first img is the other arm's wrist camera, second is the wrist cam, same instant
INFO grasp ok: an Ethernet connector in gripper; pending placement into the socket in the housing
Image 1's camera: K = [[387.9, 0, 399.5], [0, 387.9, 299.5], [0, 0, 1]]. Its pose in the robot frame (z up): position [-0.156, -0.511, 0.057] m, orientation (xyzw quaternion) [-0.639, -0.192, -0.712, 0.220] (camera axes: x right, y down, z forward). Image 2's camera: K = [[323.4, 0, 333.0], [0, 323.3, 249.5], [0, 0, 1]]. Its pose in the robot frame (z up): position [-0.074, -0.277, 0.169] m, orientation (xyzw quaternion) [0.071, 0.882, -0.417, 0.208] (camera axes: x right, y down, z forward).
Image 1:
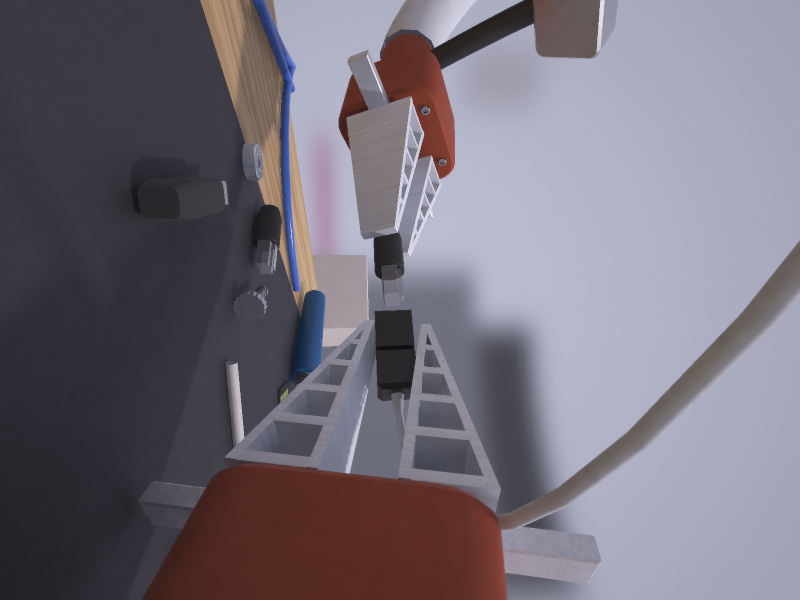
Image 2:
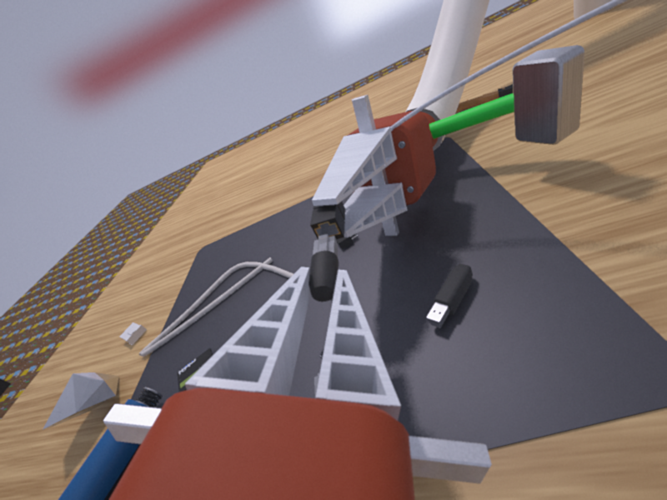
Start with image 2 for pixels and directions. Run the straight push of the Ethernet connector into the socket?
Not yet. Turn the Ethernet connector 5 deg counterclockwise, as seen from its rear end. Then slide it straight in.
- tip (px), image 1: [391, 299]
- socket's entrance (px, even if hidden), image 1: [392, 320]
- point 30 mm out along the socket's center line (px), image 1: [389, 264]
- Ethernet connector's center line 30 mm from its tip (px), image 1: [388, 246]
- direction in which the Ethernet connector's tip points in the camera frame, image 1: [0.06, 0.85, -0.53]
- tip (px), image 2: [326, 242]
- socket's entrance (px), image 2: [327, 231]
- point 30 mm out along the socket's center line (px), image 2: [323, 266]
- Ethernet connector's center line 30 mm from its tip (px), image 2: [323, 280]
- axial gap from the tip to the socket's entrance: 10.4 mm
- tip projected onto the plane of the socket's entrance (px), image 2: [327, 231]
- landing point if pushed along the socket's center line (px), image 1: [392, 320]
